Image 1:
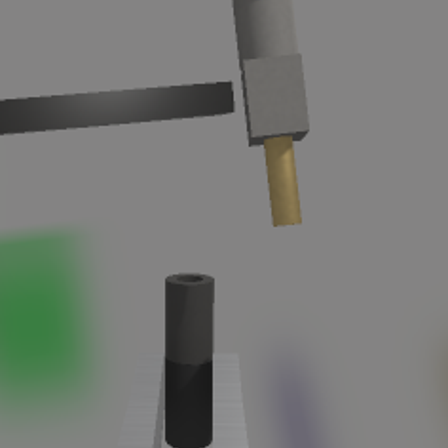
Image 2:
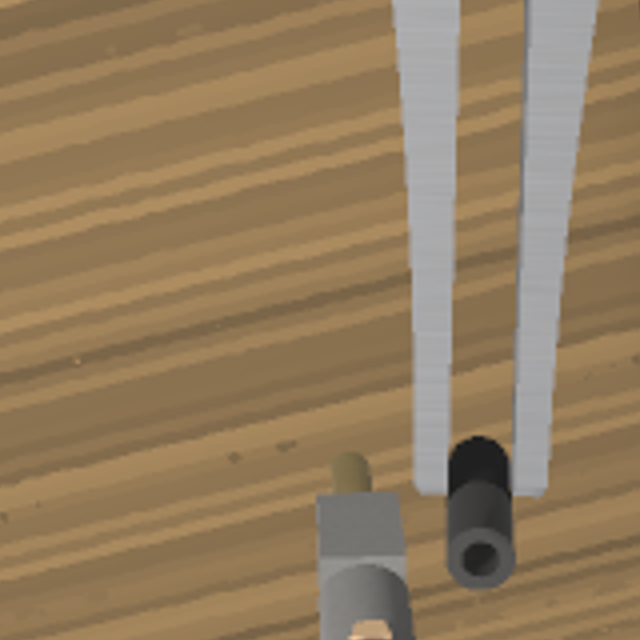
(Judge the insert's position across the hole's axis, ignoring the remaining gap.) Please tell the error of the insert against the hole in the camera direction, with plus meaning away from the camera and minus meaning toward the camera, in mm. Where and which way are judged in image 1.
-14.6 mm
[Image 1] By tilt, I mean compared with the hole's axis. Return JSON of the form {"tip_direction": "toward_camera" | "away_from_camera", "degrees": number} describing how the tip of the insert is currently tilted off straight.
{"tip_direction": "toward_camera", "degrees": 10.0}
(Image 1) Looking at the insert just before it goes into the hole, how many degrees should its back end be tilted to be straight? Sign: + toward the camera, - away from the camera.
+10.0°
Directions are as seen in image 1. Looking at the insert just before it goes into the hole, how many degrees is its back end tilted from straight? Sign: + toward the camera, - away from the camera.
-10.0°
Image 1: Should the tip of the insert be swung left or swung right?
It should be swung left.
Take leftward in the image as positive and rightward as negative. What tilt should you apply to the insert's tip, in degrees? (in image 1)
7.2°
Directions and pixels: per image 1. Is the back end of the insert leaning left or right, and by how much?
Left, 7.2°
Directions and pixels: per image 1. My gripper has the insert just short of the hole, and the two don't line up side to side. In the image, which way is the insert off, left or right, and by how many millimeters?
Right, 13.6 mm
